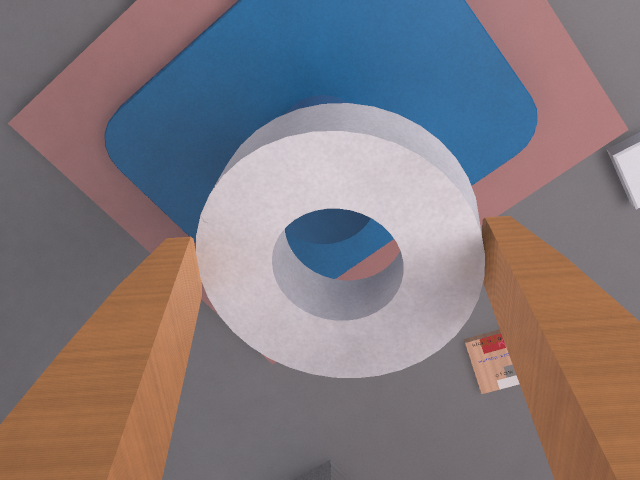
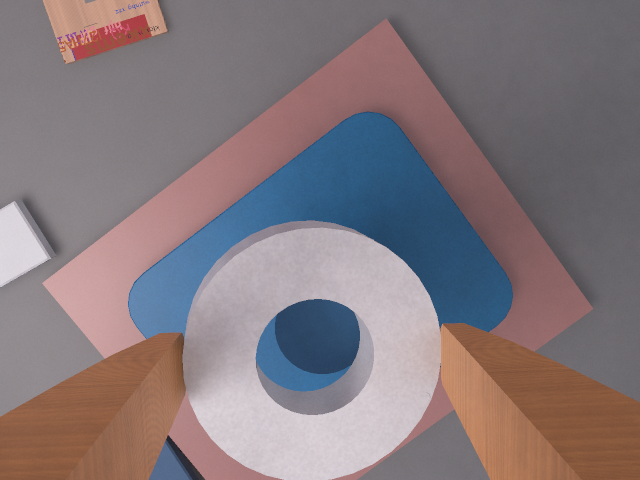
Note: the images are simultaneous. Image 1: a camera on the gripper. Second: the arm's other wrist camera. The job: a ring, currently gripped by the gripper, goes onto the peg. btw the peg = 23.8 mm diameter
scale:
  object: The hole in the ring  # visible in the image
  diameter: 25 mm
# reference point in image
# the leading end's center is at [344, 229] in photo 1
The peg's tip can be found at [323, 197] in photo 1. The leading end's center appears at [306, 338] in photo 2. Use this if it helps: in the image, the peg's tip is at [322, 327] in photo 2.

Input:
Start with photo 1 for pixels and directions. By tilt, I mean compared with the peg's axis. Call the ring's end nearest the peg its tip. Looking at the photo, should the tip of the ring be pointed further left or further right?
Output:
It should be pointed further left.
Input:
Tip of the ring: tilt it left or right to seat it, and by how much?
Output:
Left by 7°
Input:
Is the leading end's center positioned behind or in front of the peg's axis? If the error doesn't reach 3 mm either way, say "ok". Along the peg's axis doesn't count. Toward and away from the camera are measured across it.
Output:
ok
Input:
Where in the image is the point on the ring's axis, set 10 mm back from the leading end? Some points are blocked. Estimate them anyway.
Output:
[339, 254]
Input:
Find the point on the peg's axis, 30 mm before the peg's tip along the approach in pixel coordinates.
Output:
[325, 270]
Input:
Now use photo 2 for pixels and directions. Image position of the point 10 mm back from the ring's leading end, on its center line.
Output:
[312, 351]
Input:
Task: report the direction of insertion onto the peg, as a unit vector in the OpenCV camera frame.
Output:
[-0.02, -0.13, 0.99]
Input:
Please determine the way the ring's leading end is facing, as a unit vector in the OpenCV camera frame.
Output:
[-0.15, -0.13, 0.98]
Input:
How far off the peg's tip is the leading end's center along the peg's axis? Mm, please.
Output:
13 mm
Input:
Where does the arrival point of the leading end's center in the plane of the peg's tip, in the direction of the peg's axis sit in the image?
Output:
[306, 324]
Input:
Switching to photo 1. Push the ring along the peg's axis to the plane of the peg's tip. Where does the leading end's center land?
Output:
[342, 201]
